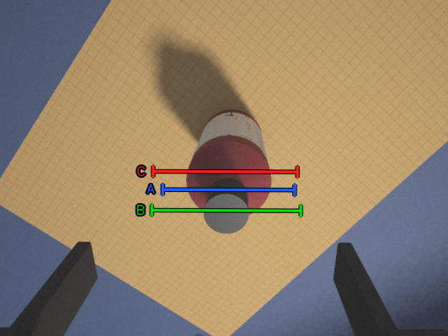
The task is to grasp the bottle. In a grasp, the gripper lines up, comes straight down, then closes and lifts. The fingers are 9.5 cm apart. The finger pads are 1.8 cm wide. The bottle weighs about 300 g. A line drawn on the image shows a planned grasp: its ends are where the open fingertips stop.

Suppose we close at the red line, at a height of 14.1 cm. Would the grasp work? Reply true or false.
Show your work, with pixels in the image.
Open fingertips: (153, 171) and (297, 171)
Way in: clear.
The fingers overlap it by 2.3 cm from their tips.
They meet a corner or a slope.
That's too steep for friction to hold.
Answer: false
